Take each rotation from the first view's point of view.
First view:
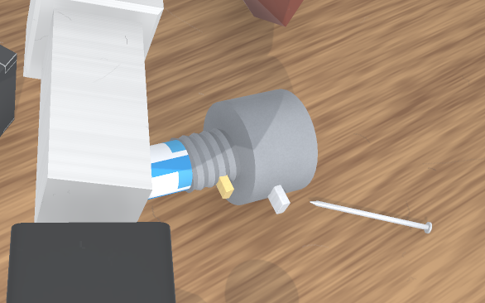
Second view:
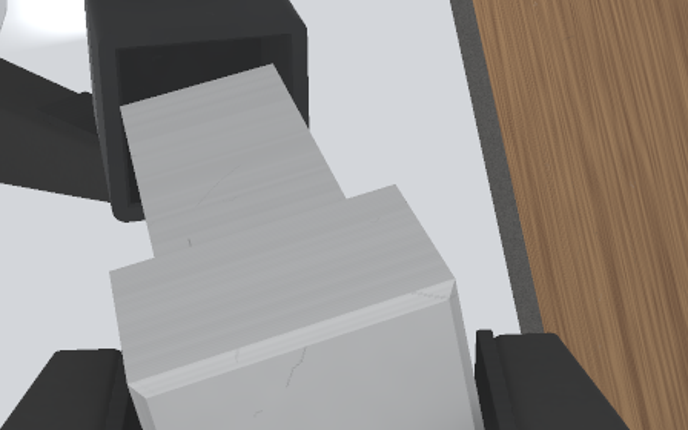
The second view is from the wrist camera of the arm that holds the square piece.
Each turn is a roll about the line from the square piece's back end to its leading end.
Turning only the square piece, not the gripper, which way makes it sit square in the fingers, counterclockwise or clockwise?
counterclockwise
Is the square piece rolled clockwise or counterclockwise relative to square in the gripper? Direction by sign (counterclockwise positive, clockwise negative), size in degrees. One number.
-11
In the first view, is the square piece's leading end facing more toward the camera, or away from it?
toward
